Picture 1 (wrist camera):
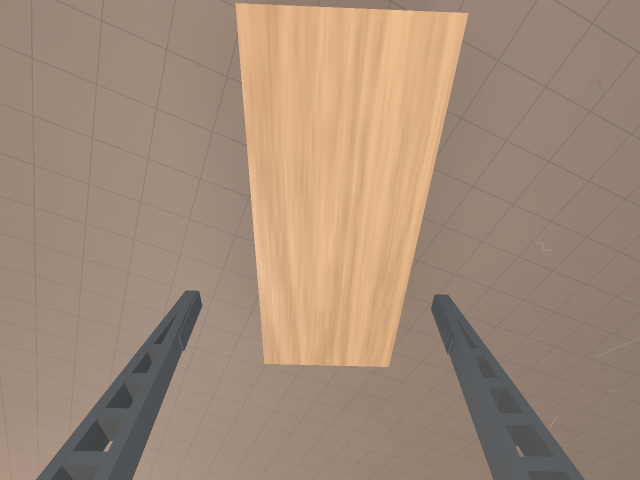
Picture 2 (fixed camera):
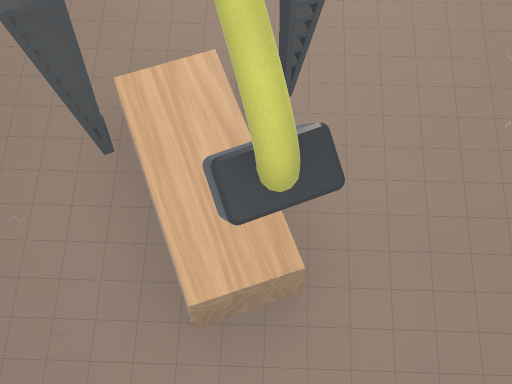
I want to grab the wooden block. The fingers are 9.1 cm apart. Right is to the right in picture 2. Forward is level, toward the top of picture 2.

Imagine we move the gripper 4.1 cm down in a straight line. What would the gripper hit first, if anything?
The table
